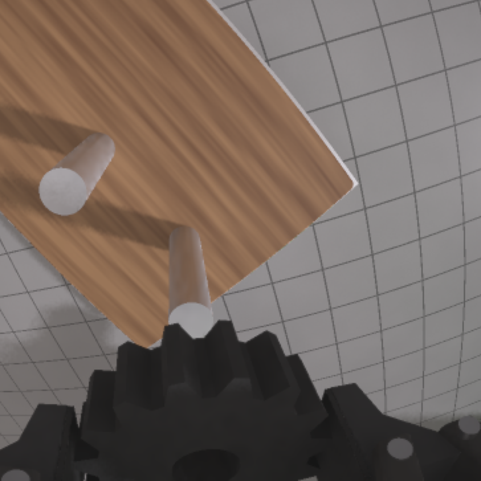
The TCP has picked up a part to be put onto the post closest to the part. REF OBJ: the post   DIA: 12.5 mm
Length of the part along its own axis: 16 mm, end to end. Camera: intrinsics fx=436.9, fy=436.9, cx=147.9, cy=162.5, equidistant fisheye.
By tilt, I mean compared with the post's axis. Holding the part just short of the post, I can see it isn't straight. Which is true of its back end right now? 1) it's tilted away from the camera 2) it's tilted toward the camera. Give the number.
1

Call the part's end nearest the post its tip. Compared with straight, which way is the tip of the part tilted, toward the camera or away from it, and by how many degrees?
Toward the camera, 2°

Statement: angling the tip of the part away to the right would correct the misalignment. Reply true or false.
true

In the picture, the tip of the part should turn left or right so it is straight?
right
